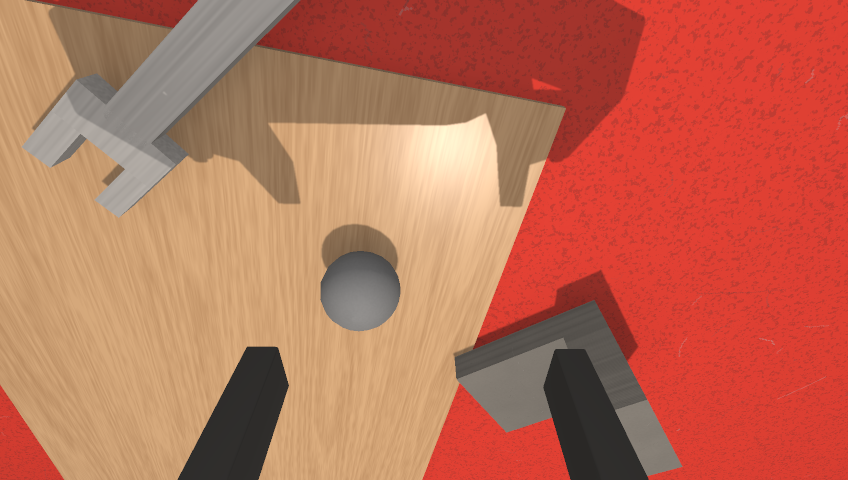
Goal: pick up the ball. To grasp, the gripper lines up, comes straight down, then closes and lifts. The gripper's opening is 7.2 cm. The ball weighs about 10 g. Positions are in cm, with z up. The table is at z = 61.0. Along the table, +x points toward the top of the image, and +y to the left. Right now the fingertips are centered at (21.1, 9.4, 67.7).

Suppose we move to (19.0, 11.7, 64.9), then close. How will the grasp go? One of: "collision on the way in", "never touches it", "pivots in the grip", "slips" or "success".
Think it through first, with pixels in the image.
Open fingertips: (255, 340) and (455, 342)
Their height above the table: 3.9 cm
Way in: clear.
Between the pads: nothing. They close 0.7 cm short of it.
Answer: never touches it

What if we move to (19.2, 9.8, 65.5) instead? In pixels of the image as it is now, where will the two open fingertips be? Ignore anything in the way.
(302, 351) and (510, 353)

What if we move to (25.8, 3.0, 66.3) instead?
(535, 187) and (841, 191)

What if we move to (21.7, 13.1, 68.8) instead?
(108, 392) and (412, 394)

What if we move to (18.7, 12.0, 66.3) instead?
(232, 379) and (446, 381)
